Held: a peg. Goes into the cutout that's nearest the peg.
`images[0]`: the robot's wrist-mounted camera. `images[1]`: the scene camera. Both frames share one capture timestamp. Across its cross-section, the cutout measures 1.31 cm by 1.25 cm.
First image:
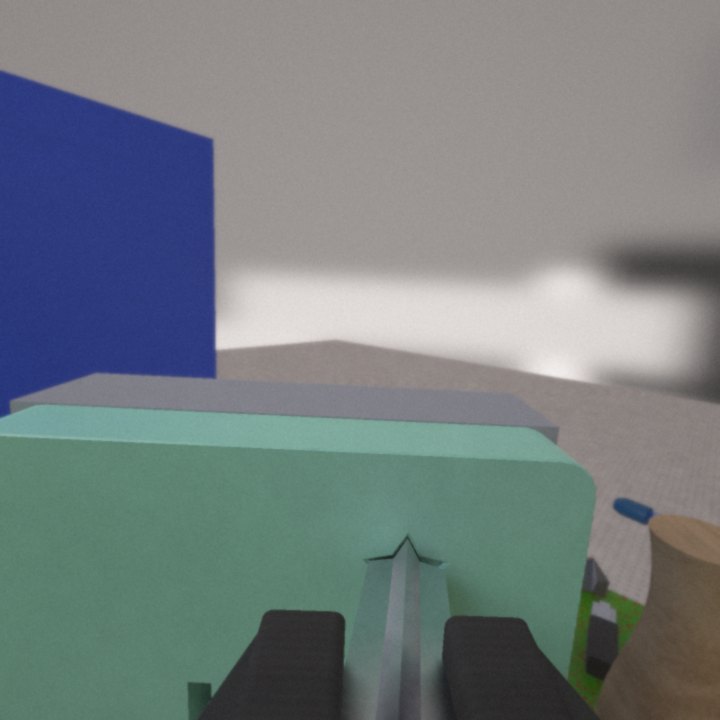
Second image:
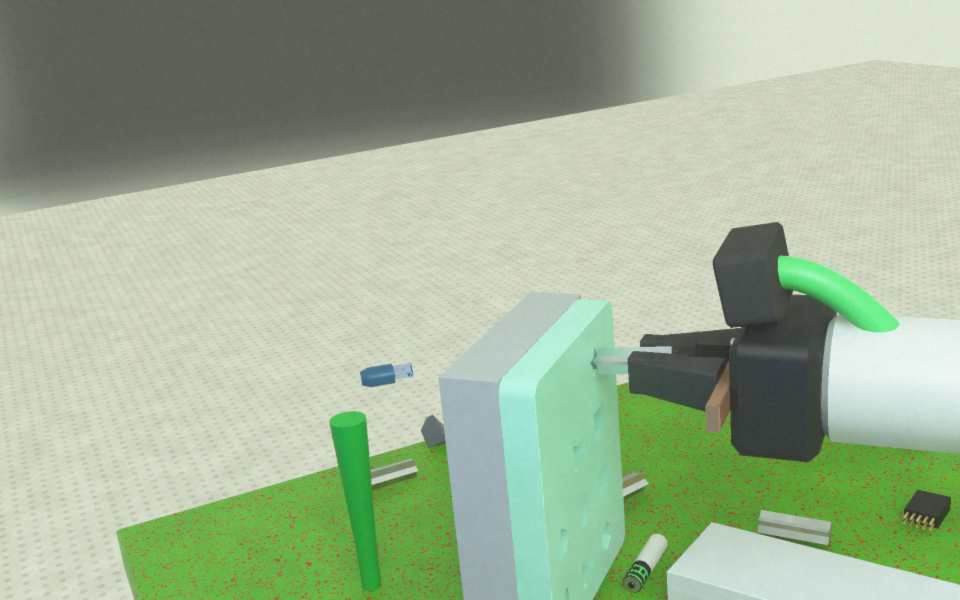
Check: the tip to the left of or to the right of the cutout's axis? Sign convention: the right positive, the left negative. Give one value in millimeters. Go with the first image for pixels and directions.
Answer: -0.1

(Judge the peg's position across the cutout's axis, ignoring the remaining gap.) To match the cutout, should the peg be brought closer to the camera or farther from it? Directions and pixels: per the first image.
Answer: Farther

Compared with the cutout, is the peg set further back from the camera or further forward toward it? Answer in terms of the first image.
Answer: Further forward

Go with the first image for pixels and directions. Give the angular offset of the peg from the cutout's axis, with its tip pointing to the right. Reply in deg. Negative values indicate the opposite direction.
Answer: 6

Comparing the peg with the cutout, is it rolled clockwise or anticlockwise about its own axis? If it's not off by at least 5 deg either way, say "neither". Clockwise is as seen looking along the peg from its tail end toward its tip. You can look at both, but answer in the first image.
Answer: neither

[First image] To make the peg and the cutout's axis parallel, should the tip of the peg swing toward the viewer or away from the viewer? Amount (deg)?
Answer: 10 deg toward

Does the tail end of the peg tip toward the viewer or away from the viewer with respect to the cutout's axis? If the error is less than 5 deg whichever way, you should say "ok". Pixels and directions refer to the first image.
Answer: toward
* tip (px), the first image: [405, 577]
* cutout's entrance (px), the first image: [405, 573]
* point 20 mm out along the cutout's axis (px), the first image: [422, 682]
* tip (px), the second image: [599, 360]
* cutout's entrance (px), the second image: [595, 361]
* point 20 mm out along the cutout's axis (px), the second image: [635, 364]
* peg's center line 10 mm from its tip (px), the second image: [618, 360]
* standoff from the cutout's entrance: 2.2 mm
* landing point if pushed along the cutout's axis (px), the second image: [595, 360]
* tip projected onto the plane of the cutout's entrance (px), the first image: [404, 568]
